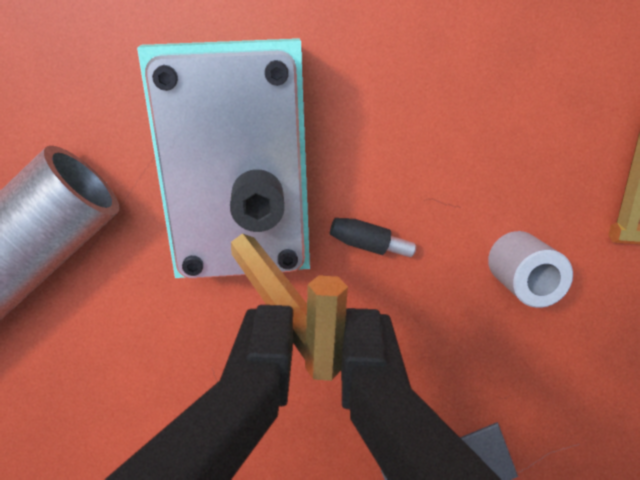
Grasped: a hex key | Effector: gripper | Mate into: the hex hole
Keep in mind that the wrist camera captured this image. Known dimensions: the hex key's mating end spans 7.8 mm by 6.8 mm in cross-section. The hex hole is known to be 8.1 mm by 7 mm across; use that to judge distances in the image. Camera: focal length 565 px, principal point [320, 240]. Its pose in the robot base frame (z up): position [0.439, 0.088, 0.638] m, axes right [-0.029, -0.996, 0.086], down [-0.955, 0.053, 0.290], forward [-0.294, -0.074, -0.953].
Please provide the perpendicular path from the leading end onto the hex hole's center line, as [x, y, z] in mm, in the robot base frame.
[8.0, -4.6, 1.3]

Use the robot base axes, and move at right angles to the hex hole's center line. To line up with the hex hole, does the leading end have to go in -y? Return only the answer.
Yes

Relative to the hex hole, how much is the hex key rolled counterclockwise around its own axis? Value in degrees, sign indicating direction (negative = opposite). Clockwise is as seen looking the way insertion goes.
-3

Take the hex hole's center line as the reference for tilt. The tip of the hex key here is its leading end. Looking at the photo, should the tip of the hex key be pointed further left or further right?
It should be pointed further right.

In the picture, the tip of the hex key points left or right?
left

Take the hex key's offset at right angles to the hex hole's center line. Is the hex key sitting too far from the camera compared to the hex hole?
Yes

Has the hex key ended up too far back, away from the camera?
Yes

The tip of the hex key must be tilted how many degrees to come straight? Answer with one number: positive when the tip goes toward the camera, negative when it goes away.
-2°

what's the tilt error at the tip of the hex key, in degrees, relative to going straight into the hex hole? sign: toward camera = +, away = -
+2°
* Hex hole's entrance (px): [257, 207]
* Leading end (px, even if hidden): [242, 245]
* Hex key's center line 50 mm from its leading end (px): [324, 355]
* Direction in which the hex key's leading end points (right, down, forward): [-0.45, -0.45, 0.77]
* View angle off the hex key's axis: 35 degrees
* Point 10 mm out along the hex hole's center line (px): [257, 222]
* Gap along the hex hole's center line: 6.8 mm
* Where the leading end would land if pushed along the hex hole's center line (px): [242, 234]
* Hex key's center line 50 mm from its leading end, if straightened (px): [234, 359]
